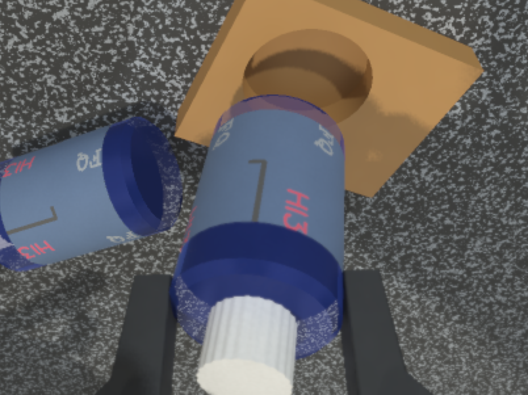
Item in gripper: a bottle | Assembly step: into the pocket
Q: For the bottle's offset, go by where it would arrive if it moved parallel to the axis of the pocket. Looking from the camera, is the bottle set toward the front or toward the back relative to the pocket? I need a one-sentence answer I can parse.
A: It is set toward the back.

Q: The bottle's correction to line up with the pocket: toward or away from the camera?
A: Toward

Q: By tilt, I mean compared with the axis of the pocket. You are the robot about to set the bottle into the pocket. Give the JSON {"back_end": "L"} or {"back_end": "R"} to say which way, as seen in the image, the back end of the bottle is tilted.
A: {"back_end": "L"}

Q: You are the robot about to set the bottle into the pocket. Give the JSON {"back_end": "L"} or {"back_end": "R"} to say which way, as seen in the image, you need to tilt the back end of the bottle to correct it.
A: {"back_end": "R"}

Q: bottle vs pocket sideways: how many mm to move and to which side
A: 9.2 mm, right

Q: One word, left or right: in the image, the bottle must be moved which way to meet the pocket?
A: right

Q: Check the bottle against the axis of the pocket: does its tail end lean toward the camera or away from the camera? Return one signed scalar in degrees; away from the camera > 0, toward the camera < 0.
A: -2

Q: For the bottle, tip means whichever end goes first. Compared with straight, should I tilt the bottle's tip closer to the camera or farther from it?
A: Closer to the camera.
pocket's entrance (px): [307, 83]
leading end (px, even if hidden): [278, 141]
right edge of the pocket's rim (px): [372, 77]
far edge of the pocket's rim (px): [310, 130]
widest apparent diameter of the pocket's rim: 130 px
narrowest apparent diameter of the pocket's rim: 101 px
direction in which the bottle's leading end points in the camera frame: [0.12, -0.60, 0.79]
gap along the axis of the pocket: 1.41 cm
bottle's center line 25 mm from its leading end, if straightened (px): [283, 216]
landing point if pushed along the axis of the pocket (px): [276, 106]
